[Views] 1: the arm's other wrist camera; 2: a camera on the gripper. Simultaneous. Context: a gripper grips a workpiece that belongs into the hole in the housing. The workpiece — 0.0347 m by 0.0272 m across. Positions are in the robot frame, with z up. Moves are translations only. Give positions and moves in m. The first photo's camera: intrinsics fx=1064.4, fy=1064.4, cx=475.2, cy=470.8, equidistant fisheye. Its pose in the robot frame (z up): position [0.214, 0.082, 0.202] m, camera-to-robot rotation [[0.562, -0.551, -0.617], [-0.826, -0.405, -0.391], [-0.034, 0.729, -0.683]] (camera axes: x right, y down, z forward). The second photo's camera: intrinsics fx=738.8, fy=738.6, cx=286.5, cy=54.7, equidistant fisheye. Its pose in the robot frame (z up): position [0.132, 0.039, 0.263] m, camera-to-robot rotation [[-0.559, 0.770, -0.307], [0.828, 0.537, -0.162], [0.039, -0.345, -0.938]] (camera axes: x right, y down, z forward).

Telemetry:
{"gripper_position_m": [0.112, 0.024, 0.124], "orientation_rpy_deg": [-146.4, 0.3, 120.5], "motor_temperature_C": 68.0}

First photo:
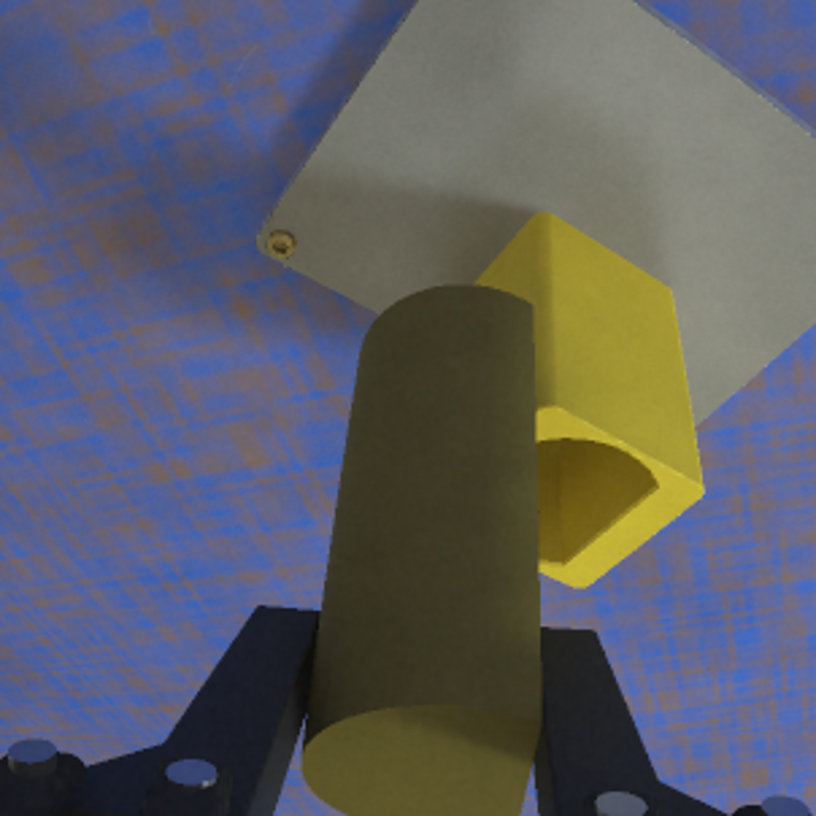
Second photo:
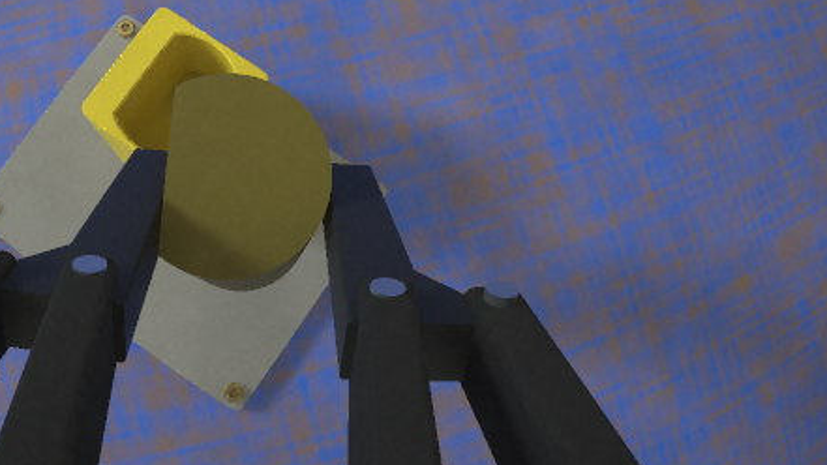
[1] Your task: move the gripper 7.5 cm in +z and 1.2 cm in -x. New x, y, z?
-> [0.100, 0.024, 0.199]
